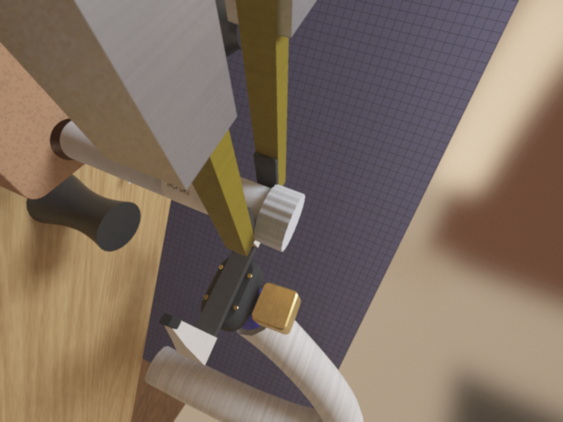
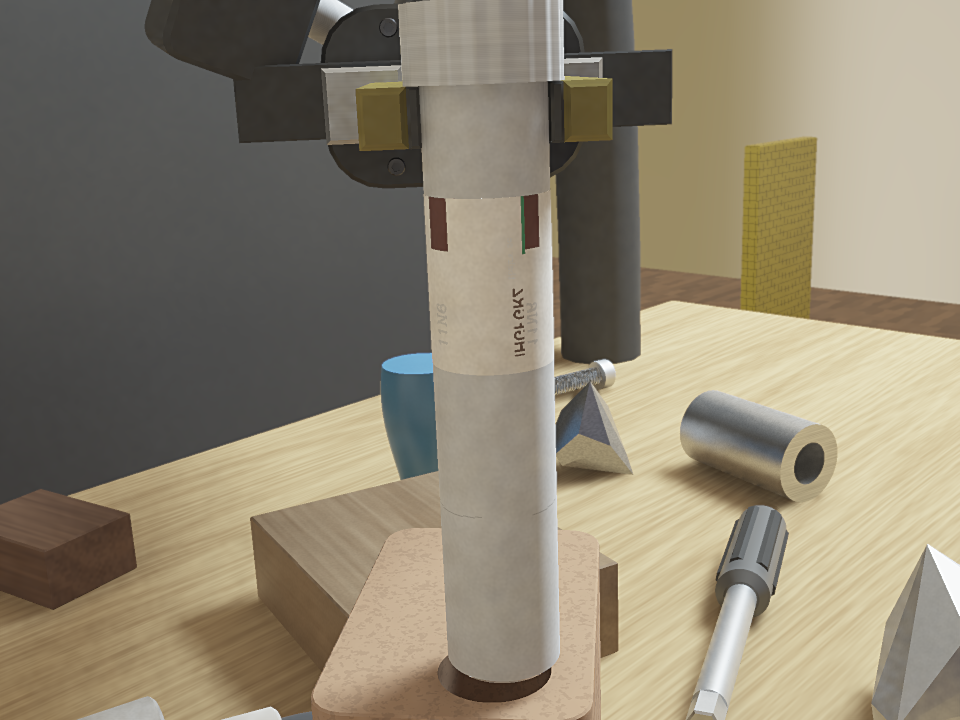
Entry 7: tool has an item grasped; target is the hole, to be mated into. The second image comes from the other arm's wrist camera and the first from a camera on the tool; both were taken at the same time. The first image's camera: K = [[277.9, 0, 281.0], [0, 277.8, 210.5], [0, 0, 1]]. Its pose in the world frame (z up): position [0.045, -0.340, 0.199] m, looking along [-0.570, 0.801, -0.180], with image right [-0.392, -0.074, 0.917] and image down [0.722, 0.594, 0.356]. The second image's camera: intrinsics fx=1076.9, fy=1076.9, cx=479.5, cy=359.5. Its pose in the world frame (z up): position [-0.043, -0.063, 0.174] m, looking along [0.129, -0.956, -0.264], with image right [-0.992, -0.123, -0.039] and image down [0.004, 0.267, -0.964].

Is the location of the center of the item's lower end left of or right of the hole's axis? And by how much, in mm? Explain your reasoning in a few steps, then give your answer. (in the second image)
Tip at [504, 655], hole at [494, 670]
Gap along the axis ≈ 3.0 mm
Pushed straight in, it lands at [504, 669]
Its miss has a component of 10.2 px right
Scale that way ≈ 5.3 px/mm
Offset = 10.2 / 5.3 = 1.9 mm
Answer: right, 1.9 mm
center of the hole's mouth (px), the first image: [72, 139]
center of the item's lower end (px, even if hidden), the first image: [79, 138]
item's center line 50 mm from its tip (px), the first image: [162, 171]
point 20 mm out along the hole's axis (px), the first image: [104, 152]
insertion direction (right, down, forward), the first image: [-0.92, -0.36, 0.18]
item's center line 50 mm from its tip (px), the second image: [494, 401]
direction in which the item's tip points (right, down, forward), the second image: [0.04, 0.96, 0.26]
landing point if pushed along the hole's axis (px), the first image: [74, 137]
